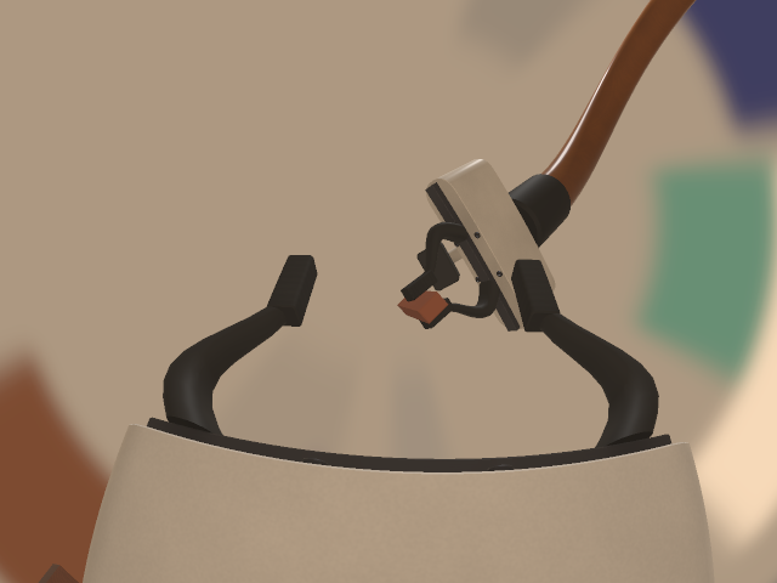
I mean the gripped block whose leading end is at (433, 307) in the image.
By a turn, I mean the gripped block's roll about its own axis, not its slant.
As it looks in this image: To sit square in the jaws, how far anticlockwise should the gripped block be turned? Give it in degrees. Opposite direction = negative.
-10
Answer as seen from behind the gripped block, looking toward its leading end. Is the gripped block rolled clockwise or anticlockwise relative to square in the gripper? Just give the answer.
Clockwise
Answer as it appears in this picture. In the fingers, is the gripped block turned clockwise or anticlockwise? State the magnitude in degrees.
10 deg anticlockwise
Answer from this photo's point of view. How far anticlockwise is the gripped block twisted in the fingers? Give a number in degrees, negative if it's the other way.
10
